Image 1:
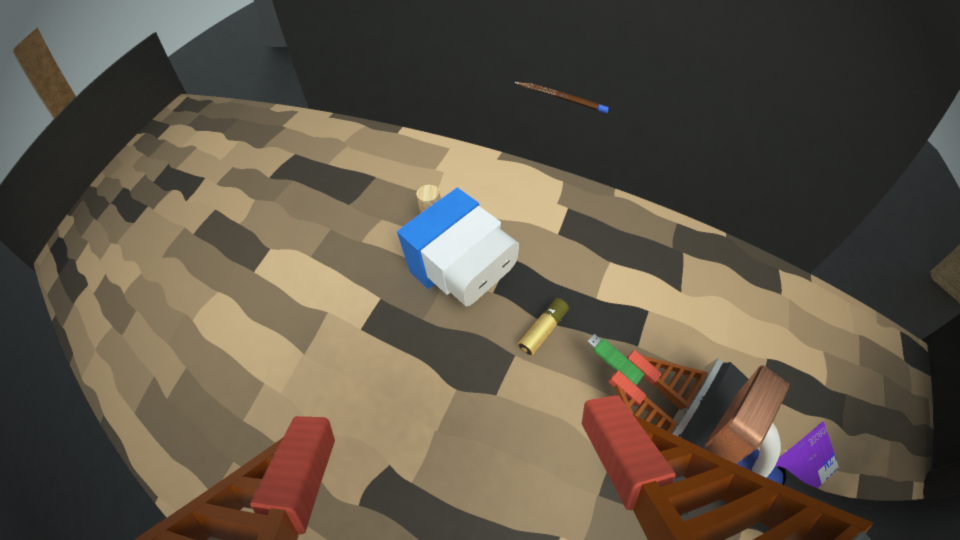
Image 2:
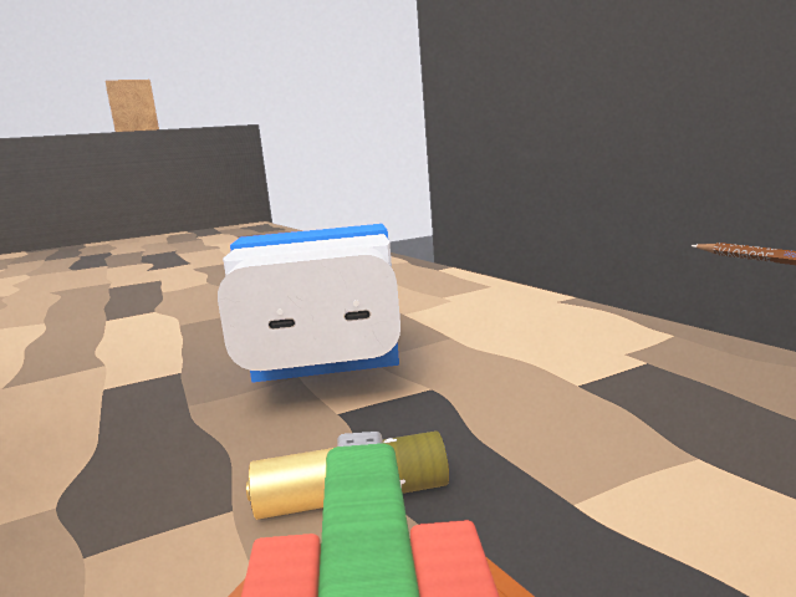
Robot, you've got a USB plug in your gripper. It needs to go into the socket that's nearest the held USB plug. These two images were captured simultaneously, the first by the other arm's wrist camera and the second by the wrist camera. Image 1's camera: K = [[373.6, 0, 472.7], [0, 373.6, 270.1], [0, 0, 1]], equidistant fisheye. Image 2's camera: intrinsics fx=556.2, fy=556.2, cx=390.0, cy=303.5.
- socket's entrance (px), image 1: [506, 263]
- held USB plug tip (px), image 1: [590, 337]
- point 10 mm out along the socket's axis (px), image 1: [515, 271]
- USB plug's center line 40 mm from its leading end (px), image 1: [632, 374]
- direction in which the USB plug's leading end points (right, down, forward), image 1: [-0.69, -0.61, 0.38]
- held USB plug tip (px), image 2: [359, 438]
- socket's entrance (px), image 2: [357, 315]
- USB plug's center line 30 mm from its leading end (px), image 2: [366, 547]
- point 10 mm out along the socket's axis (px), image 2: [358, 323]
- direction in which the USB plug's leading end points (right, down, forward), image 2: [-0.08, -0.26, 0.96]
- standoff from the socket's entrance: 84.6 mm
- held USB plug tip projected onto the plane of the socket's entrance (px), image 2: [348, 318]
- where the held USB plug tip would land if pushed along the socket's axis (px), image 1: [503, 266]

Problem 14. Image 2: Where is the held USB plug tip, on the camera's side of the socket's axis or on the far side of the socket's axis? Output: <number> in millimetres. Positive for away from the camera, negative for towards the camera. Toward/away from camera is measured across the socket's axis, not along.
0.7

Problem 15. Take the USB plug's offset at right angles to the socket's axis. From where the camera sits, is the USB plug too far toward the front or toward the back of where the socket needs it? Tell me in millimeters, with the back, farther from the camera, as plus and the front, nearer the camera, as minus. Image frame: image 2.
+0.7 mm

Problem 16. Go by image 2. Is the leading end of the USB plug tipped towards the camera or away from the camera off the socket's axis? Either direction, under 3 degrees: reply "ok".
ok

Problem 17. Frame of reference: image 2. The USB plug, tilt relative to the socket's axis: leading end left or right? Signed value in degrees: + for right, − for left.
1
